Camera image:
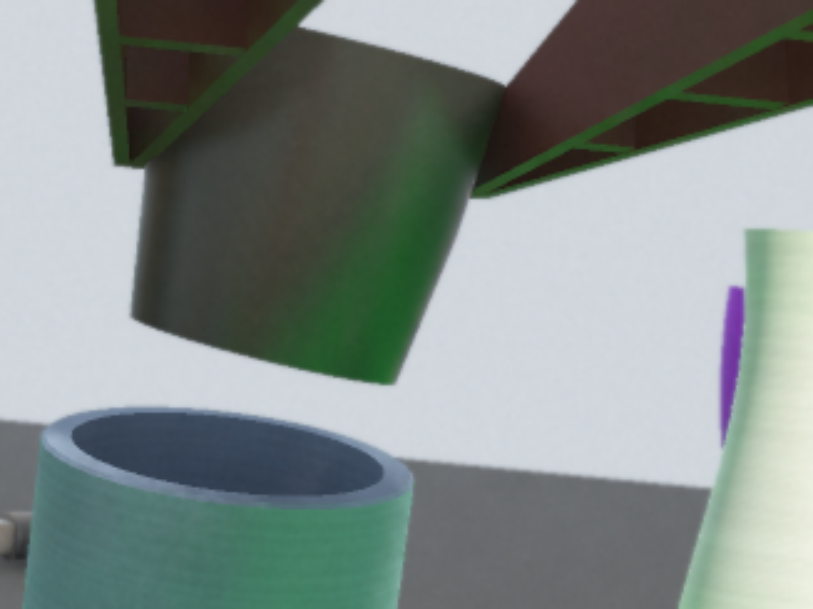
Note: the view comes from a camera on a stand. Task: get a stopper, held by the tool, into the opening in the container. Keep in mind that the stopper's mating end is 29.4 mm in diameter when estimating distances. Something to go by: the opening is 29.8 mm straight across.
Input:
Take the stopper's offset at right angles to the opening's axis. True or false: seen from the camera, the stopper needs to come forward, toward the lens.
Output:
False

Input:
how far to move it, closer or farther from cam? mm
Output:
farther, 3.6 mm

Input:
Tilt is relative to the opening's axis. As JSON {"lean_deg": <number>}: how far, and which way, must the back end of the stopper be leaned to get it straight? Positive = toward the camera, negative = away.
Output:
{"lean_deg": 6}

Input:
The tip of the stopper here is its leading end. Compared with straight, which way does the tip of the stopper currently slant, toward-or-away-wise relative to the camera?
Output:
Toward the camera

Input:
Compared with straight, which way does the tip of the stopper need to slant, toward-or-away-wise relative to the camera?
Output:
Away from the camera

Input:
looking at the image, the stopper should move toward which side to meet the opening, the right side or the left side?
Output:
the left side

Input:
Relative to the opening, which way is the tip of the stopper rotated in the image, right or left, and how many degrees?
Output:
Left, 7 degrees

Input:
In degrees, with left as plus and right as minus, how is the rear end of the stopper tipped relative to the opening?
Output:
-7°
